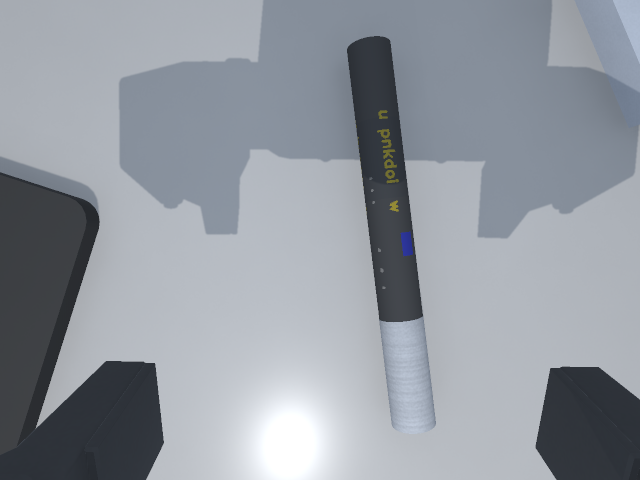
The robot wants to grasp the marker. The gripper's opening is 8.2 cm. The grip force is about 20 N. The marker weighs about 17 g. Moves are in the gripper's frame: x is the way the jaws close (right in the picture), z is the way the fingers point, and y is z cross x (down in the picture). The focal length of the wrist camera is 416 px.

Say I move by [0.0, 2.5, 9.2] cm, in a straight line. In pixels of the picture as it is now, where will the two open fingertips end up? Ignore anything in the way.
[242, 315] and [426, 317]

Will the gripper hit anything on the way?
Yes.

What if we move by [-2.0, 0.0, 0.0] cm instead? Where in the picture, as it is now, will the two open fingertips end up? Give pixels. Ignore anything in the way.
[65, 402] and [446, 406]

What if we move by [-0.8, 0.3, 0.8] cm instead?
[142, 390] and [490, 394]

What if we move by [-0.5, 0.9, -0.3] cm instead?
[137, 449] and [520, 453]

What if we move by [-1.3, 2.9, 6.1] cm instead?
[193, 363] and [412, 366]
